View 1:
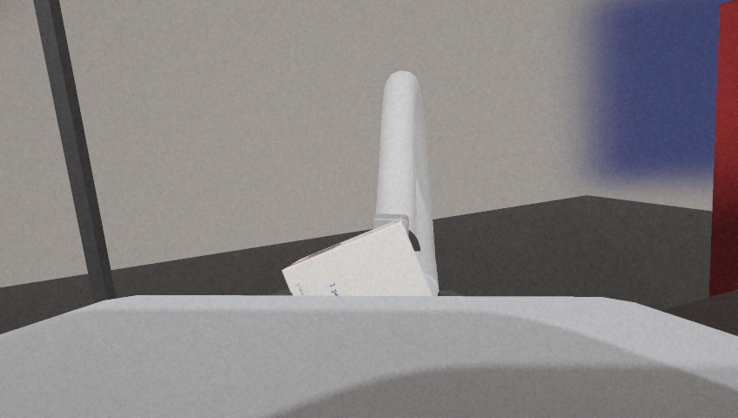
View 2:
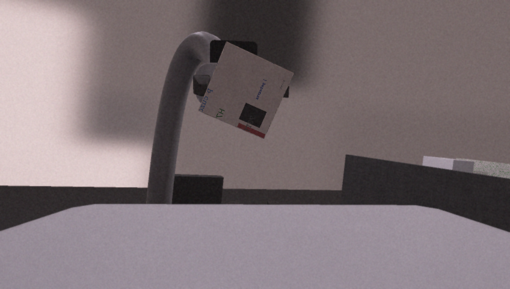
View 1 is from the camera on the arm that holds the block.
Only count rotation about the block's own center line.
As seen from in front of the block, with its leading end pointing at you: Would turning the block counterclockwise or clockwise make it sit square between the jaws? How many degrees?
counterclockwise, 23 degrees

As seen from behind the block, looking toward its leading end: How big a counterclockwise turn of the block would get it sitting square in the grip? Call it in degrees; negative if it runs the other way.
-23
